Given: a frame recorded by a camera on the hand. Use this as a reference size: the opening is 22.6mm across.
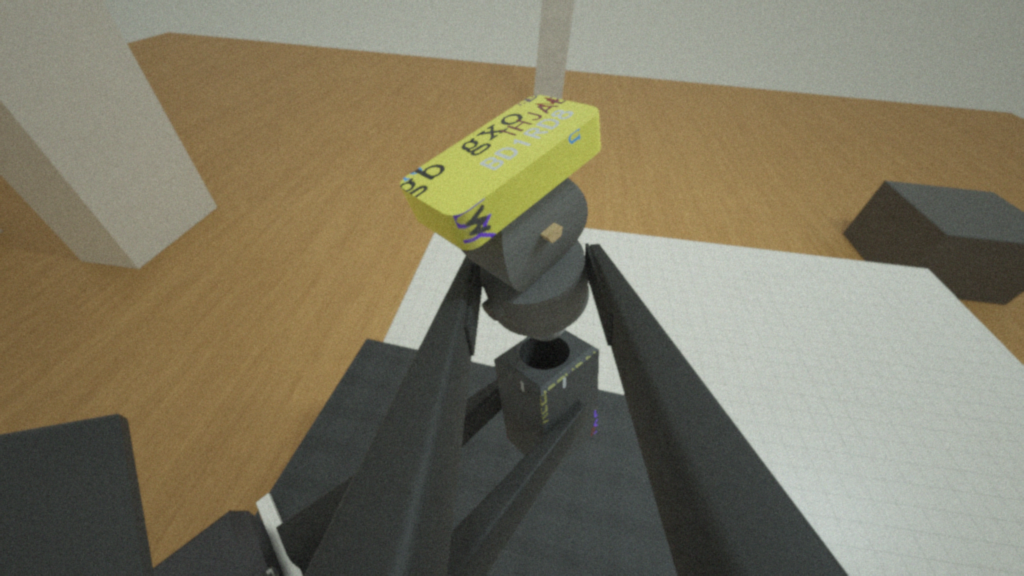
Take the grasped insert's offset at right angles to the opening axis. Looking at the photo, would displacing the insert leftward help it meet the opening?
Yes

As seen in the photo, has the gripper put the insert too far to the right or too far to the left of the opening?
It has put it too far to the right.

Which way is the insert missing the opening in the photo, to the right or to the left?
It's missing it to the right.

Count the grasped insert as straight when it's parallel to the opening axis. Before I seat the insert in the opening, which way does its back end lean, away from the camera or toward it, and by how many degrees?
Toward the camera, by 15.0 degrees.

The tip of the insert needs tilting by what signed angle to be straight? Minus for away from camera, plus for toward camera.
+15.0°

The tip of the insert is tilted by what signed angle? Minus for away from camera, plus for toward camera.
-15.0°

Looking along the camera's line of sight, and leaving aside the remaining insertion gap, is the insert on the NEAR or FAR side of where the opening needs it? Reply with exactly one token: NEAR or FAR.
FAR

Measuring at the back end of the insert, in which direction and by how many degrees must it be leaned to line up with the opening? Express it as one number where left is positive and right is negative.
-6.3°
